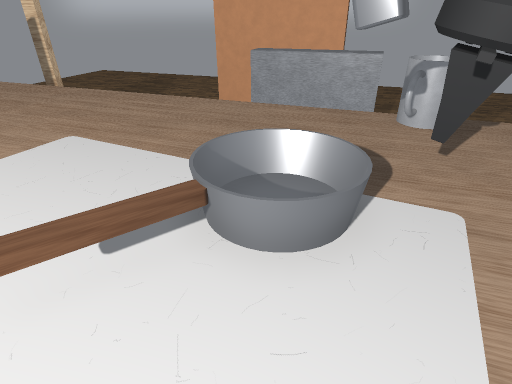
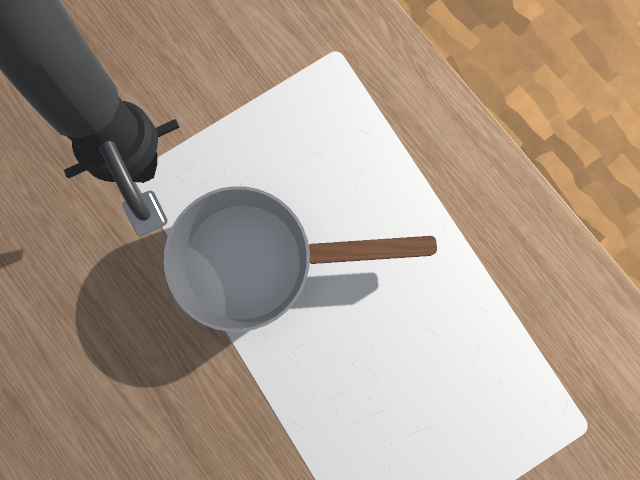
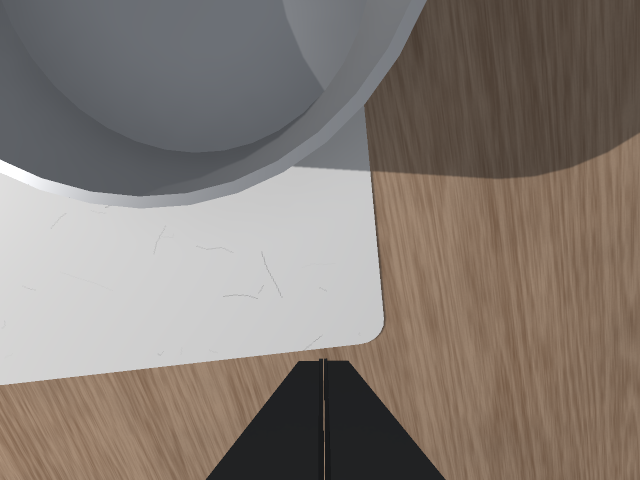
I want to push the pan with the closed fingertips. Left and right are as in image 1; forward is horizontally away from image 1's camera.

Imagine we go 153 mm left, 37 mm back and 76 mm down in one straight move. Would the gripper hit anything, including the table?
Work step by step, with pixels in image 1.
Path of the gripper's tip: (437, 139) to (253, 242)
Height above the table: 78 mm to 2 mm
After 57 mm, a finger hits the pan at (371, 171).
Answer: Yes.
